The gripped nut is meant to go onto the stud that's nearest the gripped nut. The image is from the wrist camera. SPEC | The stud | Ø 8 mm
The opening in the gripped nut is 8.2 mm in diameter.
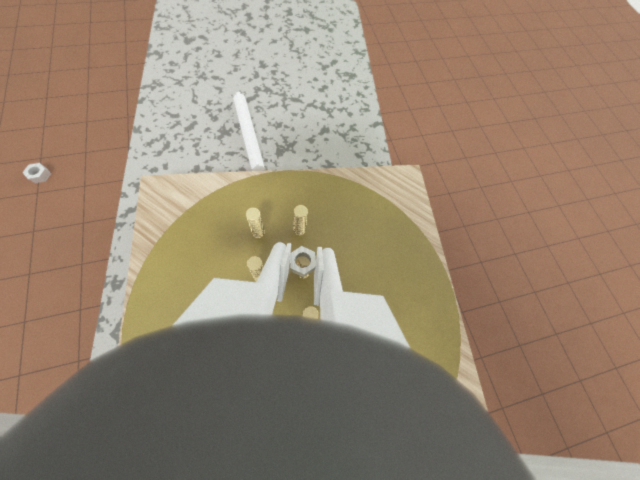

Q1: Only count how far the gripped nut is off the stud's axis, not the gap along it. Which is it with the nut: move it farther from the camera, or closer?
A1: Move it farther from the camera, 2.8 mm.
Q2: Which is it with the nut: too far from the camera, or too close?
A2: Too close to the camera, 2.8 mm.
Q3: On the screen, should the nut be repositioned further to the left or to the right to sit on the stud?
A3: It should be repositioned further to the right.
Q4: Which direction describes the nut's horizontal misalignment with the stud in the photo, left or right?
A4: Left
